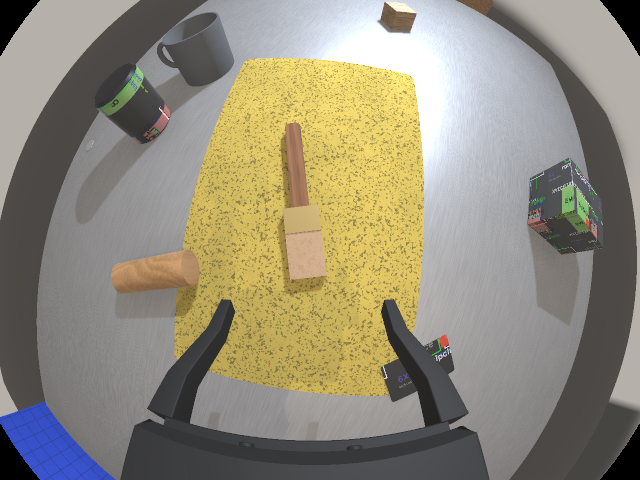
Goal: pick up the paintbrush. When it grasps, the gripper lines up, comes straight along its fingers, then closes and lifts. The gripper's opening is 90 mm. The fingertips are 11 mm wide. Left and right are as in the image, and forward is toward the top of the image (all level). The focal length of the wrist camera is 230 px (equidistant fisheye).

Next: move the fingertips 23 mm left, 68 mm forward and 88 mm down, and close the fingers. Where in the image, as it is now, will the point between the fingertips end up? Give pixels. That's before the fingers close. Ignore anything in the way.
(287, 225)

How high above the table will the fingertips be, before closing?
11 mm

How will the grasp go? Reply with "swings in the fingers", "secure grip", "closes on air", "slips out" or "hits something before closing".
secure grip
